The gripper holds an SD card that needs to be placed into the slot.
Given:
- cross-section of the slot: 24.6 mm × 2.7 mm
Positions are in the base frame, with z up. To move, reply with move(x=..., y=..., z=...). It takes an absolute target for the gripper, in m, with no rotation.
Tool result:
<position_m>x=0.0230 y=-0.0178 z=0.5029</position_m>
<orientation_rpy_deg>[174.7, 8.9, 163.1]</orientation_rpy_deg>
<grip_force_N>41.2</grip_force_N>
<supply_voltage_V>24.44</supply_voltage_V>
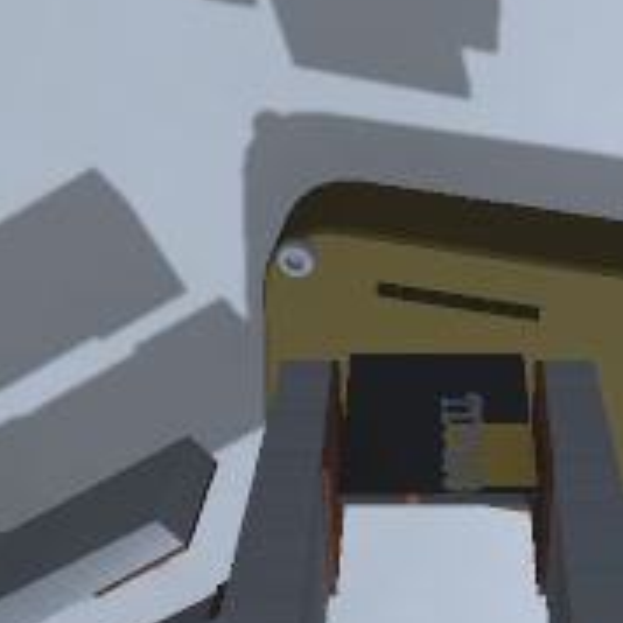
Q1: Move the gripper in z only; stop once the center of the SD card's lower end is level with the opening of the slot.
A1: move(x=0.0230, y=-0.0178, z=0.4864)
